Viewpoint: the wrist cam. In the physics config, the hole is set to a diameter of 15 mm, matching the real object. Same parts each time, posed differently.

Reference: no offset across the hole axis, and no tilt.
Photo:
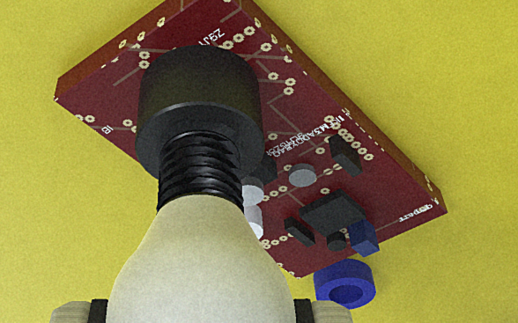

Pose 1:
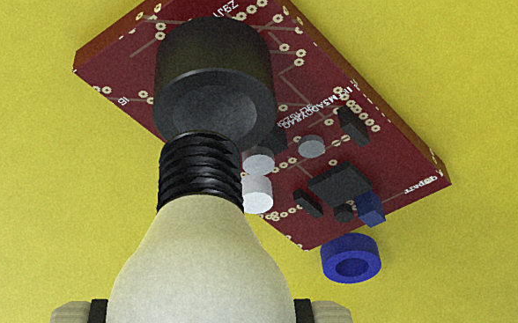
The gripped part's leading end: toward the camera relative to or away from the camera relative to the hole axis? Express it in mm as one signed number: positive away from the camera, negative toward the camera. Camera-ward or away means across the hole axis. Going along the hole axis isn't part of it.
1
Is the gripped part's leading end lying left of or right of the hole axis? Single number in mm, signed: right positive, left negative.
-3
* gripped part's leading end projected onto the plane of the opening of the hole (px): (199, 120)
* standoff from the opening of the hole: 8 mm

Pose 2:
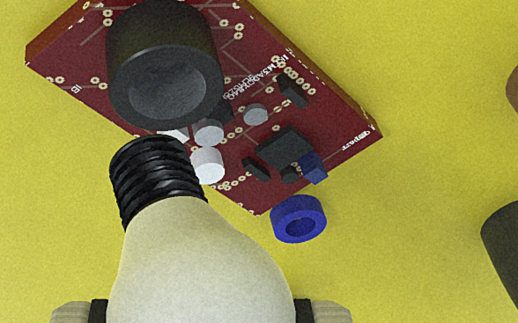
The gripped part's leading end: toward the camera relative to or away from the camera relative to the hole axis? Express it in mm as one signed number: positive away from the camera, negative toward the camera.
-2
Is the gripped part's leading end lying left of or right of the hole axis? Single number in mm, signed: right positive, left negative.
-5
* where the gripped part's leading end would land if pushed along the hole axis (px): (138, 88)
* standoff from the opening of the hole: 18 mm

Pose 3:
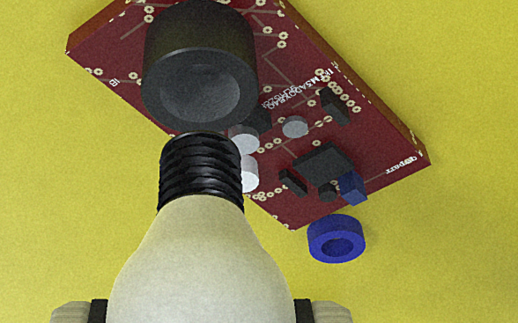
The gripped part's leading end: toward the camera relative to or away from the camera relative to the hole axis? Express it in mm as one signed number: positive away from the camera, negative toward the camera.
0
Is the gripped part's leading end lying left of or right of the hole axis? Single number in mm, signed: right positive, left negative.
0
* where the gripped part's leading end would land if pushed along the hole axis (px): (199, 93)
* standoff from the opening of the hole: 15 mm

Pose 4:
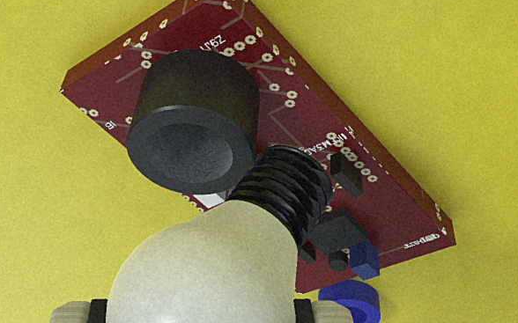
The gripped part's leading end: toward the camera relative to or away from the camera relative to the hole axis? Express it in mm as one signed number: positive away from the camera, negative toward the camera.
-1
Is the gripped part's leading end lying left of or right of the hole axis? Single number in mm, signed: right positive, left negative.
18
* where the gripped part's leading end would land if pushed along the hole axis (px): (296, 163)
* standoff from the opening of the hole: 3 mm

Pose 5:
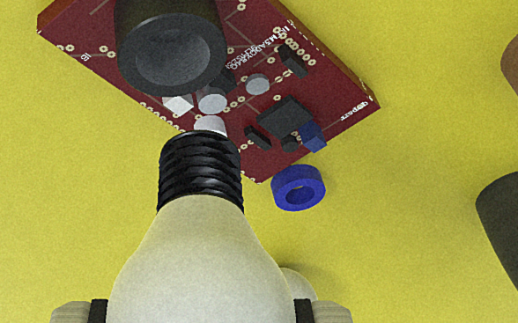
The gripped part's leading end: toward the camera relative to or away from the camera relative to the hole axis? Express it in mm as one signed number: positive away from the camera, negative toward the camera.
-1
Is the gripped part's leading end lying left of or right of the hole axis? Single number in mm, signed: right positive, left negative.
2
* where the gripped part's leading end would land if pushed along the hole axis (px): (180, 52)
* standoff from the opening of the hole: 27 mm

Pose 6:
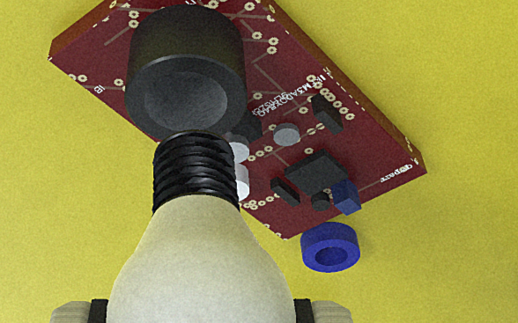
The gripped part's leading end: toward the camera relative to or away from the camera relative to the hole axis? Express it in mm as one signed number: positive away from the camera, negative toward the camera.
2
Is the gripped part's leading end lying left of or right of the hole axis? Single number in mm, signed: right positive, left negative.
1
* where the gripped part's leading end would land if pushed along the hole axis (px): (193, 110)
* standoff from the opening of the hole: 11 mm

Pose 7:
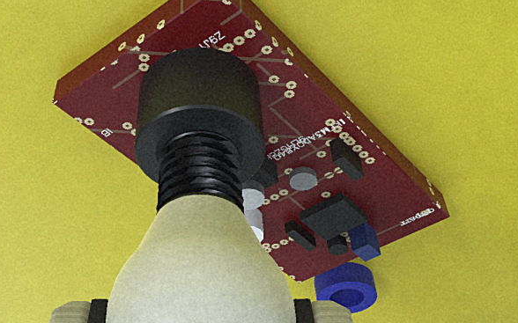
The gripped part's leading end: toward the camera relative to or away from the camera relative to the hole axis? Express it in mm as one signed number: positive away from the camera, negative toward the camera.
0
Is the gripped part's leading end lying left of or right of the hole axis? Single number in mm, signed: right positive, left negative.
0
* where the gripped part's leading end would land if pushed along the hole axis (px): (199, 154)
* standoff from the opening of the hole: 0 mm
